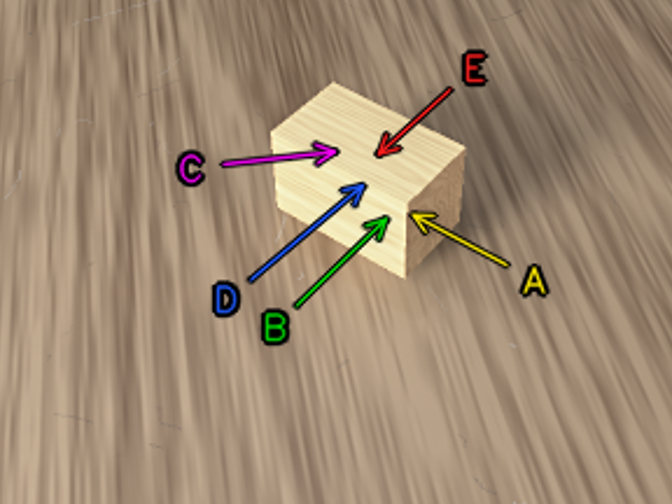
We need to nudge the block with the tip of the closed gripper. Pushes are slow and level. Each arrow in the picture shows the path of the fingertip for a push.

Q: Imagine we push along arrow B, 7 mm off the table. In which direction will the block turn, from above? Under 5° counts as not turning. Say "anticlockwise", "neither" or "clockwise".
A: anticlockwise
